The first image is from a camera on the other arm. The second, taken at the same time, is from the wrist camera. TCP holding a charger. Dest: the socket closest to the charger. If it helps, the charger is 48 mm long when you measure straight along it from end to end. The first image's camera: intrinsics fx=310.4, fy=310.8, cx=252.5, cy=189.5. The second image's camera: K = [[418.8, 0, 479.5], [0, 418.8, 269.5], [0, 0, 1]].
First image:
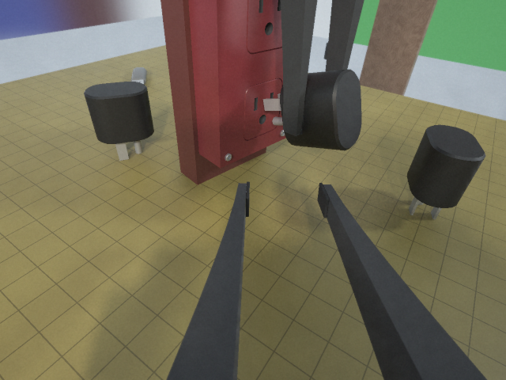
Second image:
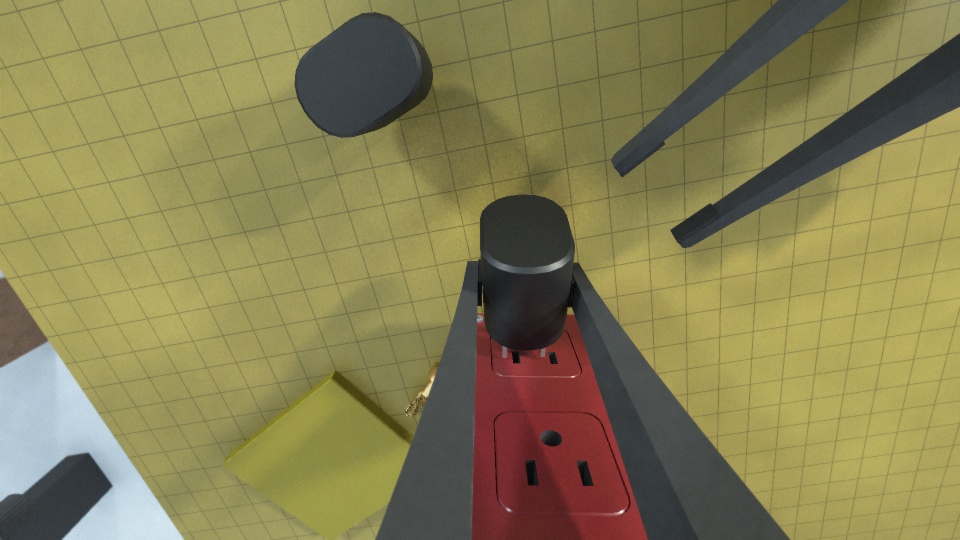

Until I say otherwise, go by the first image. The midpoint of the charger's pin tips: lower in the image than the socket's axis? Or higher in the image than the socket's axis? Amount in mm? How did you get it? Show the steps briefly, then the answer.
Tip at (273, 111), socket at (263, 110)
Gap along the axis ≈ 4.0 mm
Pushed straight in, it lands at (268, 108)
Its miss has a component of 3.1 px toward the top of the picture
Scale that way ≈ 1.78 px/mm
Offset = 3.1 / 1.78 = 1.7 mm
Answer: 1.7 mm higher
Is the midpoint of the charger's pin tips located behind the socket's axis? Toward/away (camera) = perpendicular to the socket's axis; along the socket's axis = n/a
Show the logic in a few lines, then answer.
The first image: tip at (273, 111), socket at (263, 110)
The second image: tip at (521, 339), socket at (532, 349)
Let g be the gap along the axis, d the offset away from the first image's camera, and s the offset downward in the first image
s ≈ -1.8 mm
In the first image it looks 5.4 mm out along the axis: 0.78 g + 0.63 d = 5.4
In the second image it looks -4.0 mm across the axis (right is positive): -0.93 d + 0.37 s = -4.0
Solving: g = 4.0 mm, d = 3.6 mm
Answer: Yes
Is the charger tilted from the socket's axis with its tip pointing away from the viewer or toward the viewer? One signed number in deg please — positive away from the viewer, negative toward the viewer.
7
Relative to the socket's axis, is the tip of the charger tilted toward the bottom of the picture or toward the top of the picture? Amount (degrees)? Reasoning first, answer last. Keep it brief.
Tip at (273, 111)
30 mm back along its center line: (317, 111)
If it were straight, that would be at (314, 129)
The difference has a component of 18.1 px toward the top of the picture
At about 2.01 px/mm, that's 18.1 / 2.01 = 9.0 mm
Its tail end leans asin(9.0 / 30) = 17° that way, so its tip points toward the bottom of the picture
Answer: 17° down
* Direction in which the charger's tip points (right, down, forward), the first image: [-0.71, -0.18, 0.68]
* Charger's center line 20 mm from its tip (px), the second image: (523, 298)
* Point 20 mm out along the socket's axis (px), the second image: (536, 298)
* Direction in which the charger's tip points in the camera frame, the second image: [0.05, 0.76, 0.65]
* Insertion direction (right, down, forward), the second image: [-0.01, 0.93, 0.38]
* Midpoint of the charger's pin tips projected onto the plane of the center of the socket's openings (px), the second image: (521, 348)
